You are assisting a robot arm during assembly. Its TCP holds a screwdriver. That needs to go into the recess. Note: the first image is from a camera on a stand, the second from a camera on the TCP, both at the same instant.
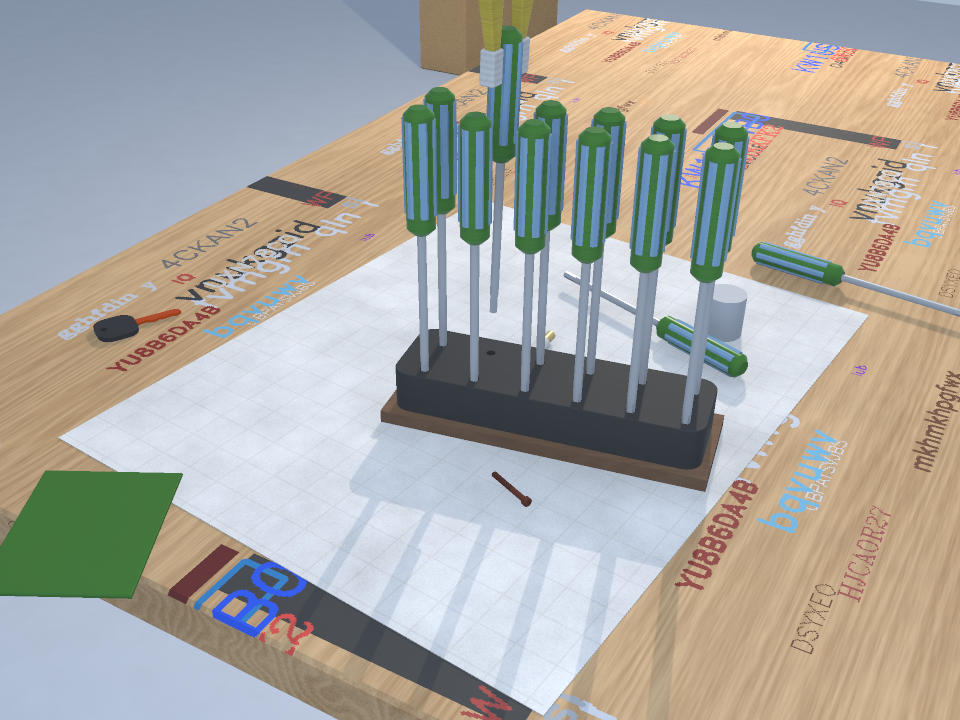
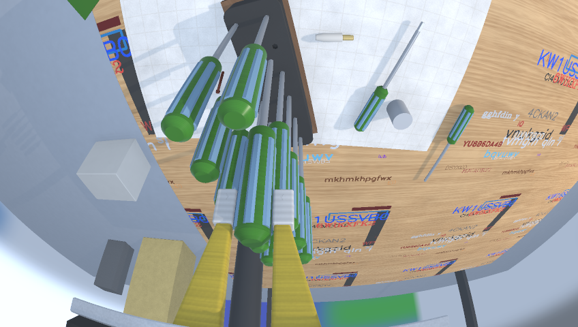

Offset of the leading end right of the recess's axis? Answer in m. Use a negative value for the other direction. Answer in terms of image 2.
-0.001
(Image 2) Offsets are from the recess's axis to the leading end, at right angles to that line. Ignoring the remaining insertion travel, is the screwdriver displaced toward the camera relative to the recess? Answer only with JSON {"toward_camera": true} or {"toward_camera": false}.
{"toward_camera": false}
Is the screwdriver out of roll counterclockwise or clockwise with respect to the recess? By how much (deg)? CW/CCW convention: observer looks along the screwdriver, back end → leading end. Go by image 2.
Unclear from this view: probably between 43° clockwise and 6° clockwise. A closer look or another angle would help.
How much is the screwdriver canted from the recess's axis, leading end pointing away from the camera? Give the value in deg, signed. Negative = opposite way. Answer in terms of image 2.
-1
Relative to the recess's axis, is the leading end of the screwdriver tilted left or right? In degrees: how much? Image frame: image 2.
1° left
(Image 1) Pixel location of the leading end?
(493, 311)
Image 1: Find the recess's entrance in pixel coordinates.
(490, 352)
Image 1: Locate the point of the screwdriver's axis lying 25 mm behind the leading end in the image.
(495, 267)
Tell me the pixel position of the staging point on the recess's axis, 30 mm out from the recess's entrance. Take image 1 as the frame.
(491, 302)
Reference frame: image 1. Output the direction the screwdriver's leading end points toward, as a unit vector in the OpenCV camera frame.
[-0.03, 0.84, 0.54]
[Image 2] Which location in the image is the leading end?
(270, 61)
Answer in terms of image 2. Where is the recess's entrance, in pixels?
(274, 46)
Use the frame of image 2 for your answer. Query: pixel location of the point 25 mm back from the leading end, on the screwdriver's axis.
(268, 77)
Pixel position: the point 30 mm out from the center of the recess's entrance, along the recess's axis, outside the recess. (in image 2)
(272, 60)
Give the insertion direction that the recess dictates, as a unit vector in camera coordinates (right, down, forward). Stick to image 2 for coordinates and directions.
[0.01, -0.73, 0.68]
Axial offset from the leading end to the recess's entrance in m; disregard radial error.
0.026 m
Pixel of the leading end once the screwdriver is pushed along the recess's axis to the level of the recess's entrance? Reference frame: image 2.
(273, 48)
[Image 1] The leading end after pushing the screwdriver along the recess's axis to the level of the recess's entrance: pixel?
(492, 355)
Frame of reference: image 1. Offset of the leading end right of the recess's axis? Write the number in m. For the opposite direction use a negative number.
+0.001
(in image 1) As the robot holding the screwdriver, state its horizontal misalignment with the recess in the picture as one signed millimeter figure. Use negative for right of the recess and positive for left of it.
-1 mm
